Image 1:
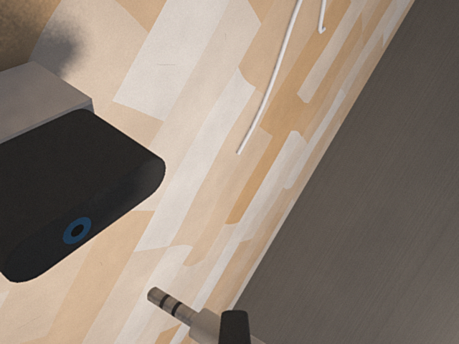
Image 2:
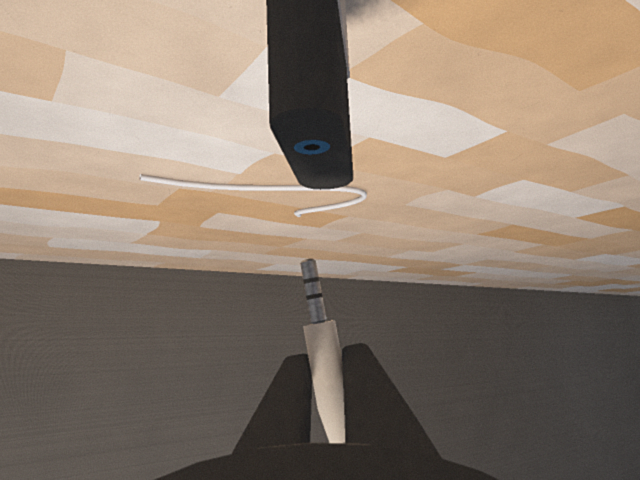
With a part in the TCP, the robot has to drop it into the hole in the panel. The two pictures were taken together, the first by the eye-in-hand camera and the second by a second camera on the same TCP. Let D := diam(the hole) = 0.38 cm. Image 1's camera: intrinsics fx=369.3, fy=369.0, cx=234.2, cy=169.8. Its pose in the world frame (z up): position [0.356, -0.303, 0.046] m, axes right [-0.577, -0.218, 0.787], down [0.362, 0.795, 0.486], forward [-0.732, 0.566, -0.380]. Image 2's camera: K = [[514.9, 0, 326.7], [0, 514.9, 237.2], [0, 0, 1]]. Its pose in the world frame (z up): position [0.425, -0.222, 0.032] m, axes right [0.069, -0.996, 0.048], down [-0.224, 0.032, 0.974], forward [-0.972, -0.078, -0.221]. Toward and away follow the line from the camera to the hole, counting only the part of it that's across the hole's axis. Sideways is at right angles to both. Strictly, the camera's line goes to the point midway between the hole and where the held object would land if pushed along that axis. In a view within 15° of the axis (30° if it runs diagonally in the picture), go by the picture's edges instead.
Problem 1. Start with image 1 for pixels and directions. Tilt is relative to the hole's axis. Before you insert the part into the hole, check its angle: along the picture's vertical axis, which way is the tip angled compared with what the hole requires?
Down
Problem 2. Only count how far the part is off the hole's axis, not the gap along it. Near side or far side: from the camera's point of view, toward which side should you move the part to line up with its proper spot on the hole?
Near side
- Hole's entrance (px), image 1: [77, 230]
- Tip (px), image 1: [150, 292]
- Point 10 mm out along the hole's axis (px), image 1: [102, 252]
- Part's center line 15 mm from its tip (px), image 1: [201, 324]
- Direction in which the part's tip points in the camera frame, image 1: [-0.85, -0.34, 0.40]
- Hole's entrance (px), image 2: [311, 147]
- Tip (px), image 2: [307, 259]
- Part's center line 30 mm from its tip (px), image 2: [332, 398]
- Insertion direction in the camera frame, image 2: [-0.05, -0.97, 0.22]
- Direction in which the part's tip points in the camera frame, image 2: [-0.18, -0.97, 0.14]
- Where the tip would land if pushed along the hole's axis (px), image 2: [303, 149]
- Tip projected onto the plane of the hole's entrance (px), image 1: [82, 233]
